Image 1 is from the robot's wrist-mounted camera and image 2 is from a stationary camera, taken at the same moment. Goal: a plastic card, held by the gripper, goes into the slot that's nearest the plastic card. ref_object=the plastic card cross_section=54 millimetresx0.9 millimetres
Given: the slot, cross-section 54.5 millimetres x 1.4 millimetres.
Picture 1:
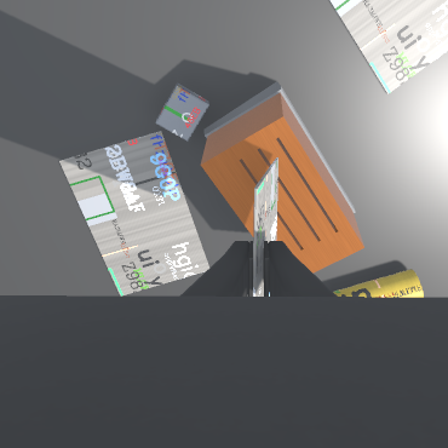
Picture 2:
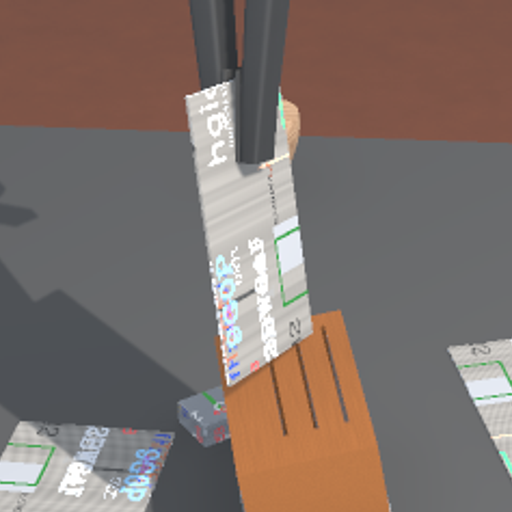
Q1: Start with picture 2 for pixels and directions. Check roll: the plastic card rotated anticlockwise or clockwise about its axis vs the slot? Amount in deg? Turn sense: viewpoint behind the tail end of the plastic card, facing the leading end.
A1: Clockwise, 32°
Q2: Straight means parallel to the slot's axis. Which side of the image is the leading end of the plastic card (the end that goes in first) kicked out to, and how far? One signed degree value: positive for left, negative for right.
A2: 4°
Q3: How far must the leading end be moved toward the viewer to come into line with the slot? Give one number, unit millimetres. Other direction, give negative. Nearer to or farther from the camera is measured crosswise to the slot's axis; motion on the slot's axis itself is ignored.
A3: -1
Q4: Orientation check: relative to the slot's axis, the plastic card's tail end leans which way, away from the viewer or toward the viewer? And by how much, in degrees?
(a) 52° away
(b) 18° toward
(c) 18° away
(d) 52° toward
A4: c
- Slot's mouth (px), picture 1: (272, 206)
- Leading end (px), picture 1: (276, 219)
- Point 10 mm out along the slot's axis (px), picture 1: (273, 217)
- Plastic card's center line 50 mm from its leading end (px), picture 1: (265, 249)
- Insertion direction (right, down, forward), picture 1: [0.01, -0.47, 0.88]
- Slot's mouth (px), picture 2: (275, 384)
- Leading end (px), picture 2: (272, 358)
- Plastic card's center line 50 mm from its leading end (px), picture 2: (249, 199)
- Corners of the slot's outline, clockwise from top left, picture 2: (263, 339), (268, 338), (287, 433), (283, 434)
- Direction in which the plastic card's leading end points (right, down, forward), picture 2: [0.11, 0.96, 0.26]
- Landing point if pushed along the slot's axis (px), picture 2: (278, 386)
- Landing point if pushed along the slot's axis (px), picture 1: (275, 207)
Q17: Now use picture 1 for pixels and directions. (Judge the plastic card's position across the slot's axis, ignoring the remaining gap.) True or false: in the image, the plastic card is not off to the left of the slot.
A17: True
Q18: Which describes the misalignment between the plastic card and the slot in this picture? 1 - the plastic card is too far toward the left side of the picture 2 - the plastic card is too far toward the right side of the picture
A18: 2
